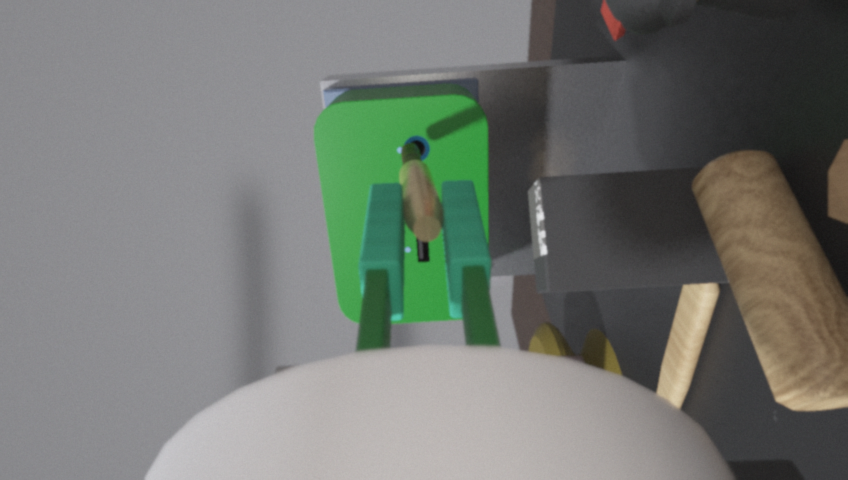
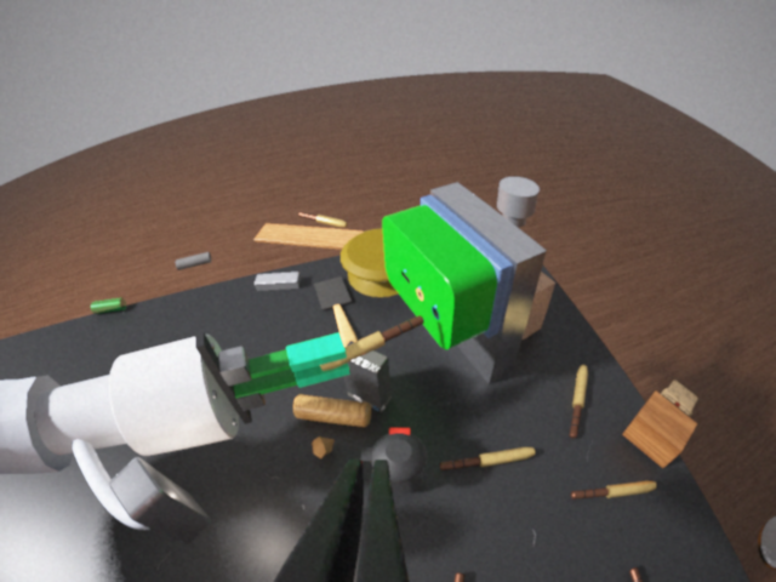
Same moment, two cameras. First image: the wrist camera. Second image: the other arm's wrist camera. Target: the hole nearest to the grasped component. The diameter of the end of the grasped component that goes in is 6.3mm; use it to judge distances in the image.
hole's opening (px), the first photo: [416, 148]
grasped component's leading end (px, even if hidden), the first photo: [409, 151]
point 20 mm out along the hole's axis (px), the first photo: [416, 163]
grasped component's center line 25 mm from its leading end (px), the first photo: [414, 170]
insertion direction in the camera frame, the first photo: [0.00, -0.41, 0.91]
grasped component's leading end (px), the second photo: [422, 318]
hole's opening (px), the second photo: [435, 313]
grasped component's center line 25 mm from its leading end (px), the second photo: [388, 335]
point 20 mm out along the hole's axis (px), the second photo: [409, 324]
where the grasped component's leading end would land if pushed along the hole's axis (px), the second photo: [437, 312]
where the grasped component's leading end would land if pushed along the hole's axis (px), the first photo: [410, 143]
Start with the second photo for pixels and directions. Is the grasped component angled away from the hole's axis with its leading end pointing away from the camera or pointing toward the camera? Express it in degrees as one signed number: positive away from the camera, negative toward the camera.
-3
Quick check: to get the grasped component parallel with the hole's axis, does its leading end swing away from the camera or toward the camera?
away
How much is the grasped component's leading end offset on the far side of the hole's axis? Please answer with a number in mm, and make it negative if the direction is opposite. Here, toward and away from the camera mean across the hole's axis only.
-3.1
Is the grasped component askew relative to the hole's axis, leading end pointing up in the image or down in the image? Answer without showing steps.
up
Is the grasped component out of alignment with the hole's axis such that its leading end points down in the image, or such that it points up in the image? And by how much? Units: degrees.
2° up
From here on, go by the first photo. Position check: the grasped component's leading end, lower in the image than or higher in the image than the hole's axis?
higher
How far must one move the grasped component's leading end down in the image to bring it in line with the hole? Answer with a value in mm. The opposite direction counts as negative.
1.9
